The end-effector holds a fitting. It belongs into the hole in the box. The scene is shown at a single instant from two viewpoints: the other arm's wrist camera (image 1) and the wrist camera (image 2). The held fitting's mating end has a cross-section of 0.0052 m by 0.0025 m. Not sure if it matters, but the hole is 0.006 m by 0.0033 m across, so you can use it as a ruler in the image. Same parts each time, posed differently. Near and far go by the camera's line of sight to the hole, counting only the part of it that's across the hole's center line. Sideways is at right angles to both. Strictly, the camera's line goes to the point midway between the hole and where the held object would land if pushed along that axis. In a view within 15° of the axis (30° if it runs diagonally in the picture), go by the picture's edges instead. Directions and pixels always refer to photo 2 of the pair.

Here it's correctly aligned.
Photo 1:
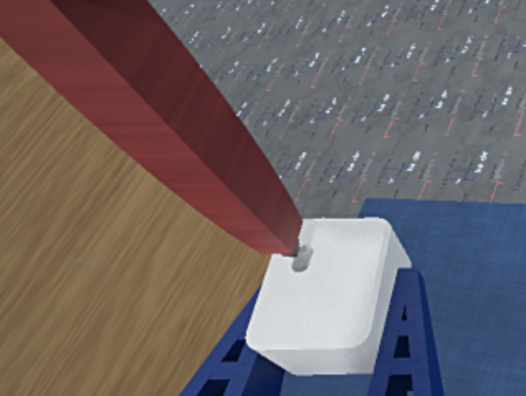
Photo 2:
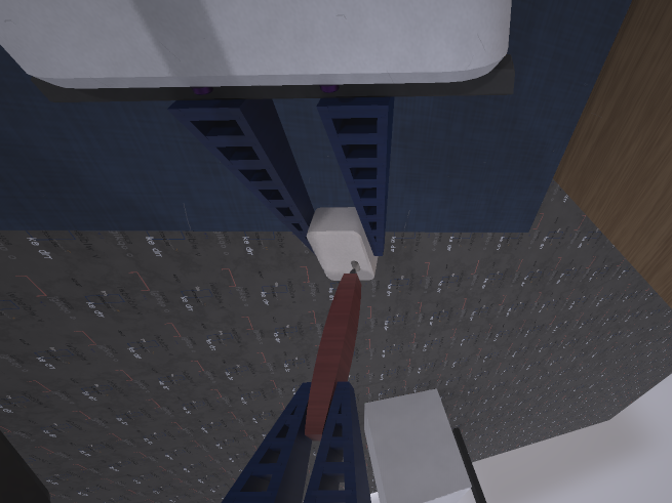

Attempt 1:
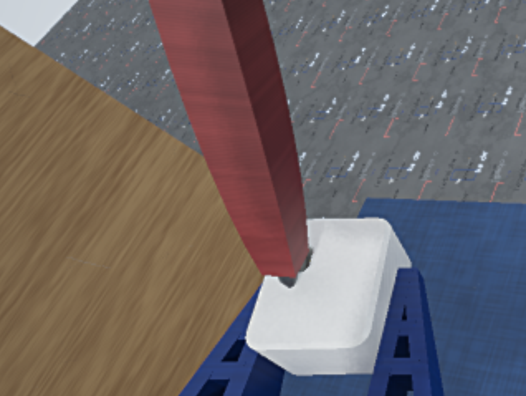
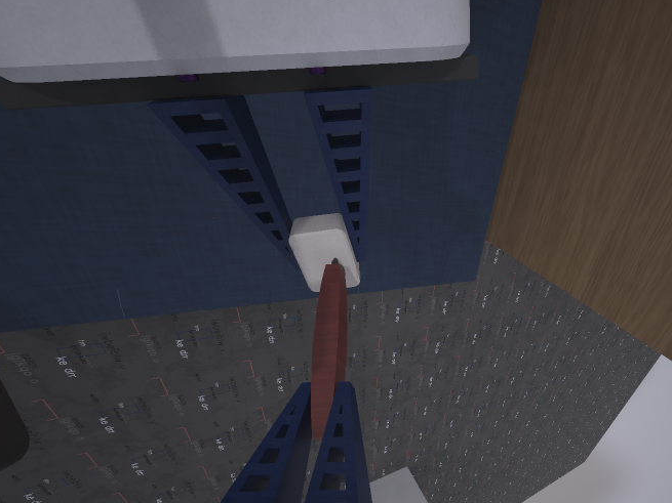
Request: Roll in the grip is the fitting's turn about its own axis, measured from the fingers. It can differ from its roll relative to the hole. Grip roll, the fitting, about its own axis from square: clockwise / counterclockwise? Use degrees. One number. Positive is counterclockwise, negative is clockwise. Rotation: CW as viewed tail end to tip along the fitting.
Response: -2
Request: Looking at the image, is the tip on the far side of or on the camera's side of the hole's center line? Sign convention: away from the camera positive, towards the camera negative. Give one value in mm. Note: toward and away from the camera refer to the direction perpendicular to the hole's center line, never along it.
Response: -5.4
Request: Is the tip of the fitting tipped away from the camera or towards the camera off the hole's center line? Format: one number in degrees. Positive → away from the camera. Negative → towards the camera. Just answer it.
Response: -21
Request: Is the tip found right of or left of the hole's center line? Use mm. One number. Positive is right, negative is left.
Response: -1.9
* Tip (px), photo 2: [336, 260]
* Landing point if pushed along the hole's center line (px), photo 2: [336, 258]
